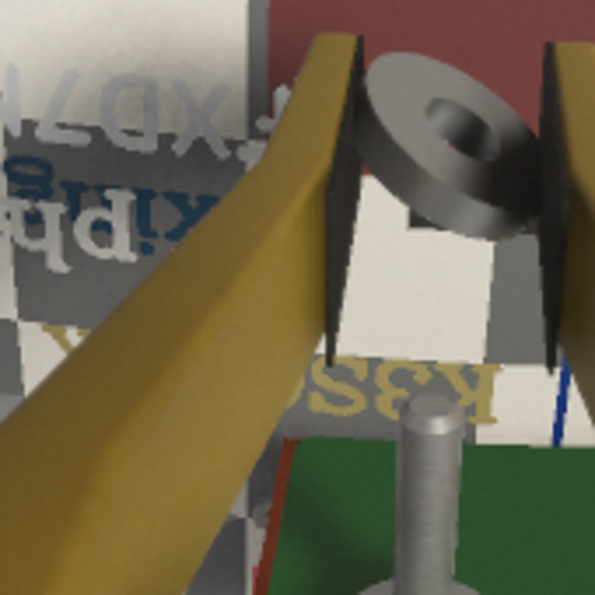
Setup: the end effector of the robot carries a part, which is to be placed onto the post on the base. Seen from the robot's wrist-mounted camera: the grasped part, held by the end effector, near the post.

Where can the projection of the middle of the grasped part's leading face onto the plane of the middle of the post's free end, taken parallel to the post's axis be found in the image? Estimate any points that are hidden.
(425, 462)

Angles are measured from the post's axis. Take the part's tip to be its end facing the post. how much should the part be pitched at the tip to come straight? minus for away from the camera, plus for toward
+6°

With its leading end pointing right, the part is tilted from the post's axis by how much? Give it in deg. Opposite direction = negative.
-31

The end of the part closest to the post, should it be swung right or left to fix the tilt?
It should be swung right.

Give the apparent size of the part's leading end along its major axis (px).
221 px

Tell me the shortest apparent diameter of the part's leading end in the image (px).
106 px

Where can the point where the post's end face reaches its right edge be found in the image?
(453, 406)

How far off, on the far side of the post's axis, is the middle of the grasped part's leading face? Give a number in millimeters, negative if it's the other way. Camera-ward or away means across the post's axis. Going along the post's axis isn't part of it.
-11

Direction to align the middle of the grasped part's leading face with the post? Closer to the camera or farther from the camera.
farther

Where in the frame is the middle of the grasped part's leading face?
(437, 160)

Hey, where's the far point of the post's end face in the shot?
(432, 393)

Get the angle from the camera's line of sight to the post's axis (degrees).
52°

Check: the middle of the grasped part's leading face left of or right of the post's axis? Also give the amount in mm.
0 mm

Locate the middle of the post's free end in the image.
(431, 406)

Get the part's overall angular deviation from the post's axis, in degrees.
32°
